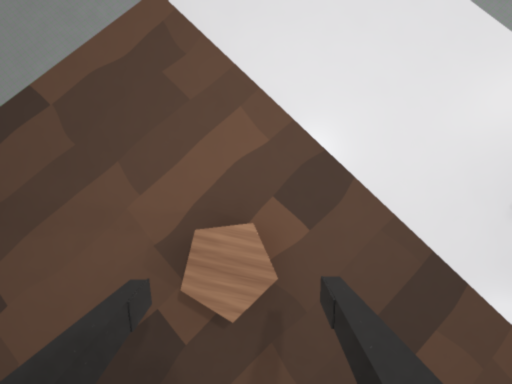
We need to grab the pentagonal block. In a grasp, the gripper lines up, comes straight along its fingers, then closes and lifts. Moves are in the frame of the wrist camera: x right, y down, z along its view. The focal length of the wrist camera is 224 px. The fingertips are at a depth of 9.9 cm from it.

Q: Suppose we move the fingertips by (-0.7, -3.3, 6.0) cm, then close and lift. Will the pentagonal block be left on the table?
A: Yes.

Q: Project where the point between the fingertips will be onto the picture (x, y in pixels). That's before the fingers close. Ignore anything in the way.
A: (233, 207)

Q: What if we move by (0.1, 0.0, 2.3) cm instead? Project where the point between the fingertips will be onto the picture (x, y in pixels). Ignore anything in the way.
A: (240, 270)

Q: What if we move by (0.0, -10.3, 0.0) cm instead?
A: (235, 56)

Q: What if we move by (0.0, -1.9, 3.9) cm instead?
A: (241, 232)

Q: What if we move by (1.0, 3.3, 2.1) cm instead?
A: (257, 334)

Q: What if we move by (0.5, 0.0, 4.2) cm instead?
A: (249, 260)

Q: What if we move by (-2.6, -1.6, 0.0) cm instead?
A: (175, 252)

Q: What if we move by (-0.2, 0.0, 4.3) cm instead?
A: (238, 259)
